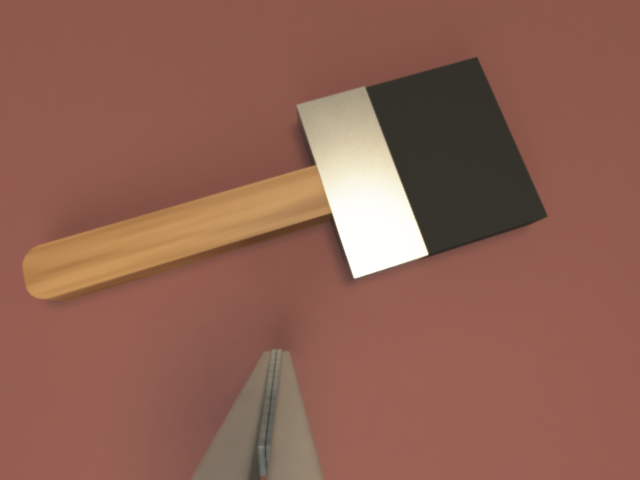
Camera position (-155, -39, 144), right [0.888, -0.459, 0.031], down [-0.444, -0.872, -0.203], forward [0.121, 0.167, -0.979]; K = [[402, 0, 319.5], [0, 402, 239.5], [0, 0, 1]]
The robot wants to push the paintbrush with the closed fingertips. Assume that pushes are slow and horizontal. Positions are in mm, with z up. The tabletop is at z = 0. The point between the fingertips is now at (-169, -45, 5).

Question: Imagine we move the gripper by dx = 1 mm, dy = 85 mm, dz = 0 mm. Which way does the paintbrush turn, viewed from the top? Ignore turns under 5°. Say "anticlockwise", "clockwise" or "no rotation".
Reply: clockwise

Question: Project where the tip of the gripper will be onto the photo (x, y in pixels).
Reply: (177, 145)

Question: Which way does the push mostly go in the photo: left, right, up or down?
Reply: up
